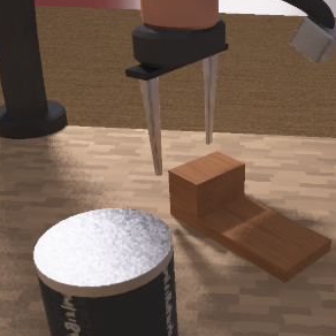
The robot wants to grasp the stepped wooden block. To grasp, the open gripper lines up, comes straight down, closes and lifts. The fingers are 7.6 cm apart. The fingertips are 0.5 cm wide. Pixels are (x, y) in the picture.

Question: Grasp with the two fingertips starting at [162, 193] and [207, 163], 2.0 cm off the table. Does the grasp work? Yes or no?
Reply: No
